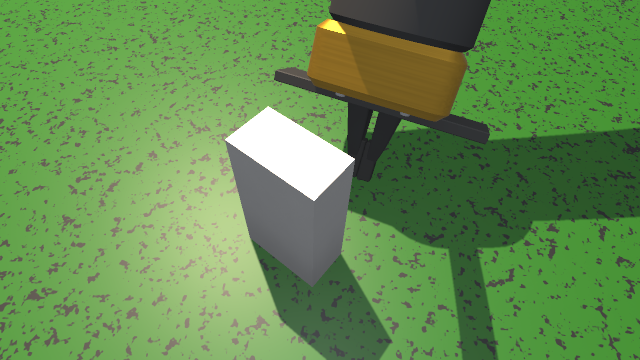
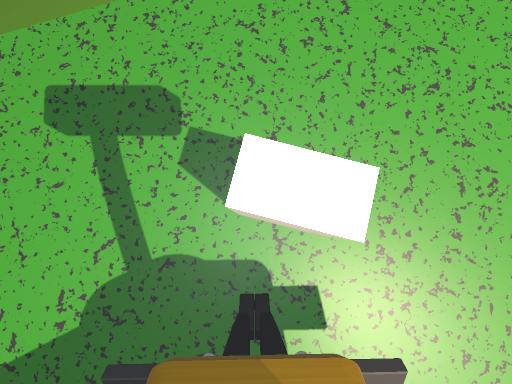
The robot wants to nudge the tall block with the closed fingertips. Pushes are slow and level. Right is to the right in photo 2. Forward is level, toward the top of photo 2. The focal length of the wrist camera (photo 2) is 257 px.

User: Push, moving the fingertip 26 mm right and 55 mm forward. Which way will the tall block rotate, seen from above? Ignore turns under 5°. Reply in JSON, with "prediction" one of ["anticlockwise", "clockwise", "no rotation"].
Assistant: {"prediction": "anticlockwise"}
